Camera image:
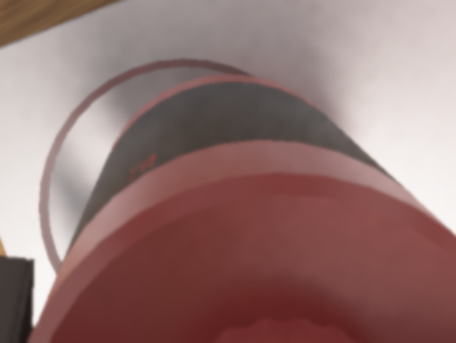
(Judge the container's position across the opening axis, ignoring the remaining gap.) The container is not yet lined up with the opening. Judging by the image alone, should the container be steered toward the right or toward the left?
Toward the left

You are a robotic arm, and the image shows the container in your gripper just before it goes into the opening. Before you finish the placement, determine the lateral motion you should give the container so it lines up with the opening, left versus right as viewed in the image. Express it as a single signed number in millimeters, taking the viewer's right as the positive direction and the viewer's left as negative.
-9.8 mm
